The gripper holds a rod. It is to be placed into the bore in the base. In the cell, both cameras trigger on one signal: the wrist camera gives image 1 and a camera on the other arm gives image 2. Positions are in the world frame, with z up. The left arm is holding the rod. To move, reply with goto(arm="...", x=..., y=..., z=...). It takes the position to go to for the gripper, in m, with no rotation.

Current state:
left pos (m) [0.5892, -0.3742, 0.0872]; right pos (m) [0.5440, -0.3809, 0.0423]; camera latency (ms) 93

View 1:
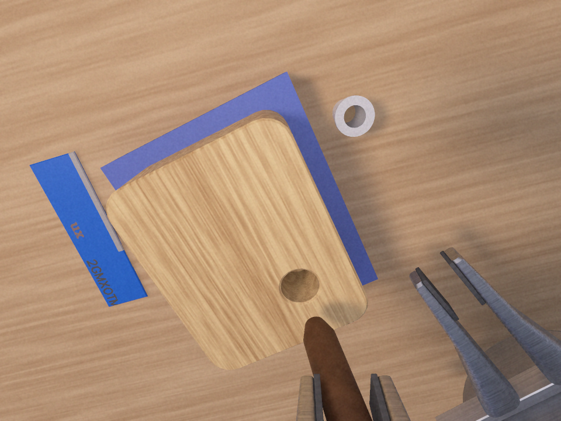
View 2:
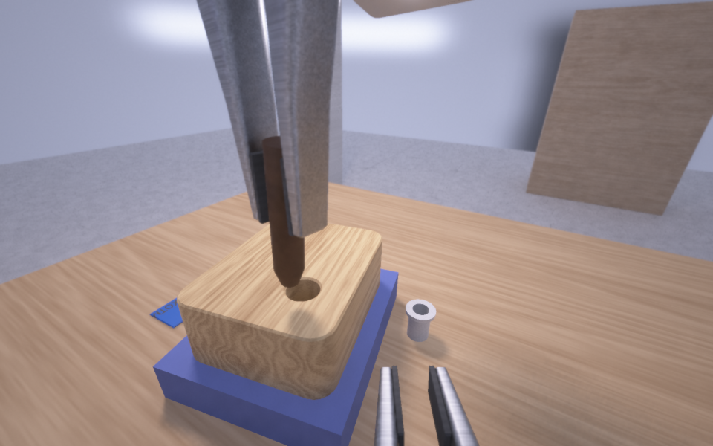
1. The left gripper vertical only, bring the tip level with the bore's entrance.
goto(arm="left", x=0.5892, y=-0.3742, z=0.0766)
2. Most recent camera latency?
93 ms
